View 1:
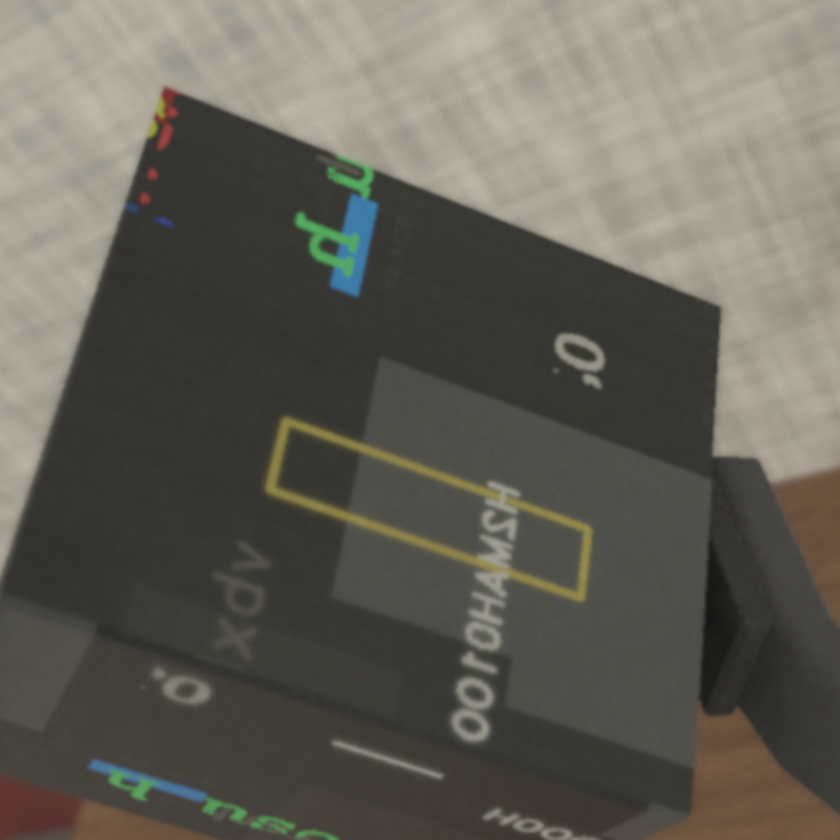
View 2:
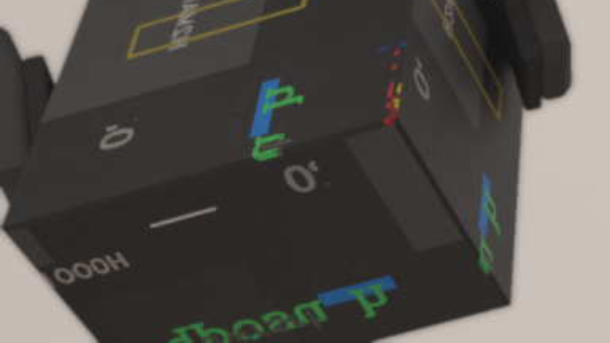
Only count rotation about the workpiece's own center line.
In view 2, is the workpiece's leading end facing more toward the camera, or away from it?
Toward
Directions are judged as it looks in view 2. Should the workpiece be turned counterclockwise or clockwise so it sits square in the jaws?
Clockwise
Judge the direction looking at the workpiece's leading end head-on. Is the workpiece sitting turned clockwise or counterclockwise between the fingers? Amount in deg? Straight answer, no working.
17° counterclockwise
